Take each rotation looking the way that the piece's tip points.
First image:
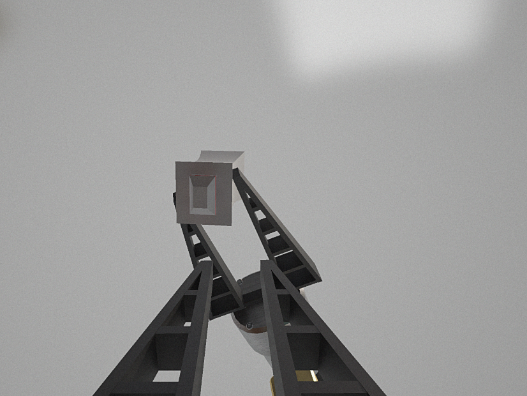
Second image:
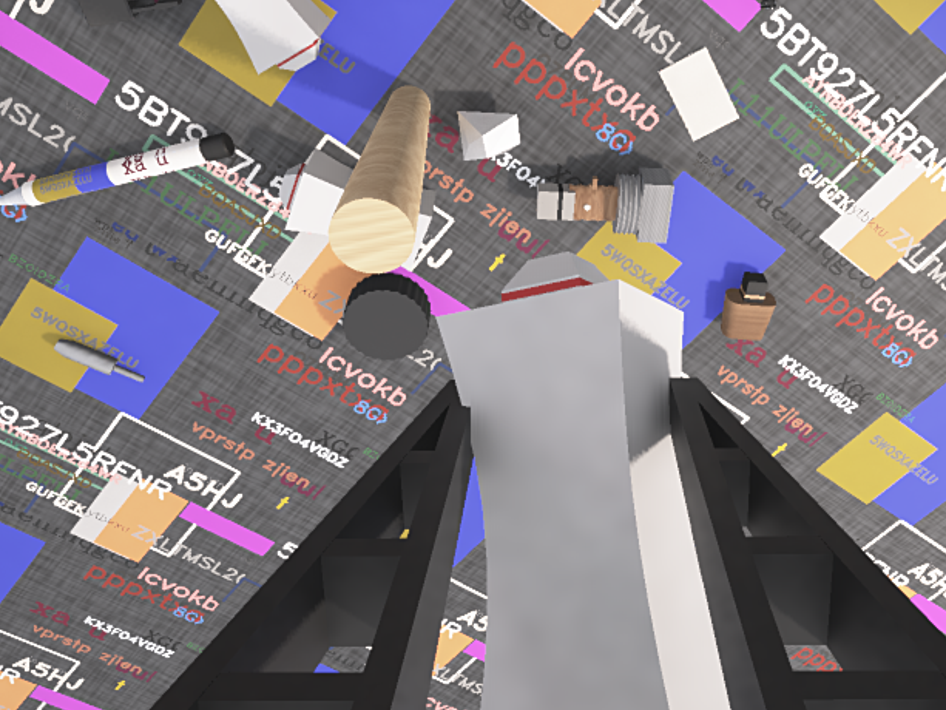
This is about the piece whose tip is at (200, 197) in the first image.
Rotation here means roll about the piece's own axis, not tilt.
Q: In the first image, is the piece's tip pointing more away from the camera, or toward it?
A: toward
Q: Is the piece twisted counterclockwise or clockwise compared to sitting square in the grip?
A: counterclockwise
